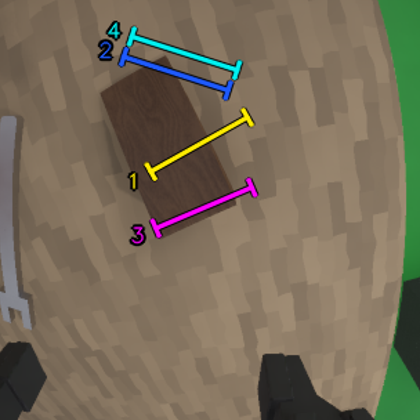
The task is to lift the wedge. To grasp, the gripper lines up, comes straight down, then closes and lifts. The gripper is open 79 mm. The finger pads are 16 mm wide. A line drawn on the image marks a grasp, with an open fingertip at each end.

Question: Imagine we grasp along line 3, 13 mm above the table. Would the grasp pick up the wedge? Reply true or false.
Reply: true
